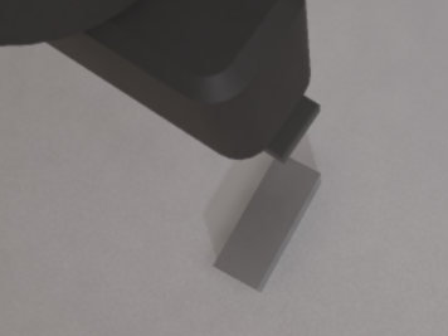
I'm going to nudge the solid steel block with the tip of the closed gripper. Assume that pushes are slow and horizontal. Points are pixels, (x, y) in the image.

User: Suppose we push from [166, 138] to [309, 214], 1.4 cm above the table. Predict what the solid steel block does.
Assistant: It slides, and turns clockwise by about 60° (seen from above).
